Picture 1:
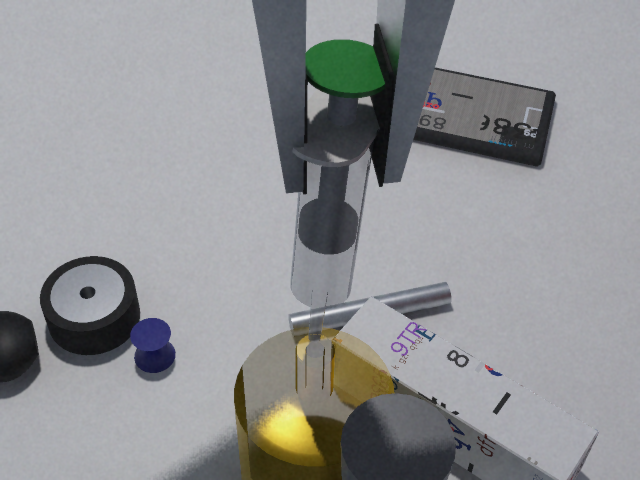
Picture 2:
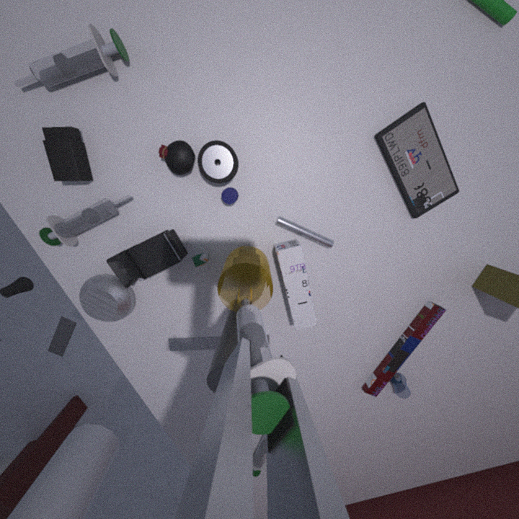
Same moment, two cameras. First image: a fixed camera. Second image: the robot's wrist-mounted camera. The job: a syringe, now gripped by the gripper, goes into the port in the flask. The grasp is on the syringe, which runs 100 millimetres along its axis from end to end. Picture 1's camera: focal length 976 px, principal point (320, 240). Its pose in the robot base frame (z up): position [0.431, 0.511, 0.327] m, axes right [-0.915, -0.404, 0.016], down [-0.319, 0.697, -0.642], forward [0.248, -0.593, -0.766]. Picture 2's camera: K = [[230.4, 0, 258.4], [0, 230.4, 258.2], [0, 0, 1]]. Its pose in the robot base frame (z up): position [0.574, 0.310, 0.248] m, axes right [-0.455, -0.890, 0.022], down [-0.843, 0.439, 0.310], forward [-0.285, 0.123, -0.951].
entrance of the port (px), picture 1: (315, 349)
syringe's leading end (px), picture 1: (314, 337)
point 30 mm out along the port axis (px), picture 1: (316, 290)
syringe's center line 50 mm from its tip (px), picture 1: (328, 219)
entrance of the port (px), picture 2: (244, 302)
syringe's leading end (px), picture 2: (246, 300)
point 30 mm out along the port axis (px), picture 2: (242, 323)
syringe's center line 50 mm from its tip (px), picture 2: (252, 338)
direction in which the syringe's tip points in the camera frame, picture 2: [-0.12, -0.29, 0.95]
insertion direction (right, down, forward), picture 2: [-0.02, -0.31, 0.95]
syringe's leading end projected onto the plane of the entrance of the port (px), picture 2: (246, 299)
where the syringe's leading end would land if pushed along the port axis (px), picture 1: (314, 340)
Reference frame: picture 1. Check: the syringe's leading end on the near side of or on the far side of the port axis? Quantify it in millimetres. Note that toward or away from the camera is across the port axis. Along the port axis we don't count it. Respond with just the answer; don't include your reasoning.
far side, 3.2 mm
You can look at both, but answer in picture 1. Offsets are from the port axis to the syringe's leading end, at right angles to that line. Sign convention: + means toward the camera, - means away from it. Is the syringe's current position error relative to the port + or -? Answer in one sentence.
The error is -.
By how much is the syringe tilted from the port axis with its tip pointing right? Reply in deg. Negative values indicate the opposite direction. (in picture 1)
-3.7
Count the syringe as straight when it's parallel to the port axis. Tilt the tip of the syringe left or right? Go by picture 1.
Right
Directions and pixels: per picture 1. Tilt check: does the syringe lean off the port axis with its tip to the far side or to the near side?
near side
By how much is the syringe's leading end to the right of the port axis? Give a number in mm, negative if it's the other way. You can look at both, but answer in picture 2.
+1.6
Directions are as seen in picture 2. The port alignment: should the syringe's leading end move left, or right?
left
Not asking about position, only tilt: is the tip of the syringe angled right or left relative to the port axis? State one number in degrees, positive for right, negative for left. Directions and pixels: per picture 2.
-5.8
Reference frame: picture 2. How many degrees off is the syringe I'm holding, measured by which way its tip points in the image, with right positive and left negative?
-5.8°
